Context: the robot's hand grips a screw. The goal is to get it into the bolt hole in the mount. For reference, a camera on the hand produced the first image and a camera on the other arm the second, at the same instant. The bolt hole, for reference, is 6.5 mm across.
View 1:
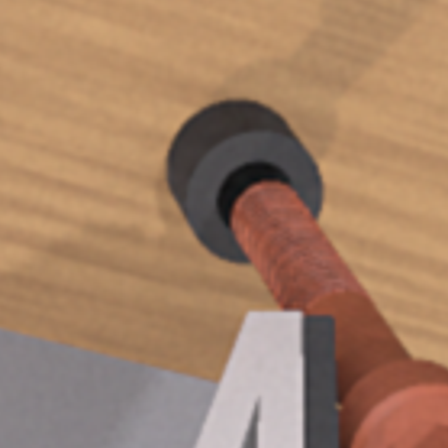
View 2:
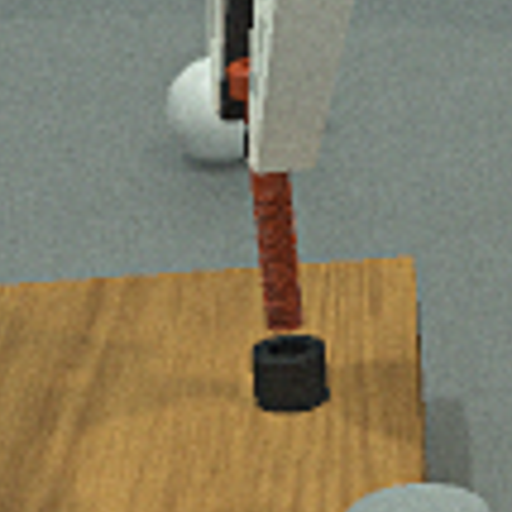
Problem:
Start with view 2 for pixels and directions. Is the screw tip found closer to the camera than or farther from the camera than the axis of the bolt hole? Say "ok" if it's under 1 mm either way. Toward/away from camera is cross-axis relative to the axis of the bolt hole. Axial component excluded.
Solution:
ok
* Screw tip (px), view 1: (267,216)
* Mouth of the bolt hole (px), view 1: (255,199)
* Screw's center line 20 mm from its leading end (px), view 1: (334,318)
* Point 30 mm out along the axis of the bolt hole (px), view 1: (357,354)
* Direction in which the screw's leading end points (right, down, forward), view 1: [-0.25, -0.36, 0.90]
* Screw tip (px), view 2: (285,325)
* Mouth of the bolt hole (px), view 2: (287,348)
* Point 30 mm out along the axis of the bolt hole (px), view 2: (268,161)
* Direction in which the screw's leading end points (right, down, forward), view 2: [0.08, 0.91, 0.40]
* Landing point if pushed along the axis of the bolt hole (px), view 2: (287,348)
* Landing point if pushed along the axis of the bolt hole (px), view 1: (256,199)
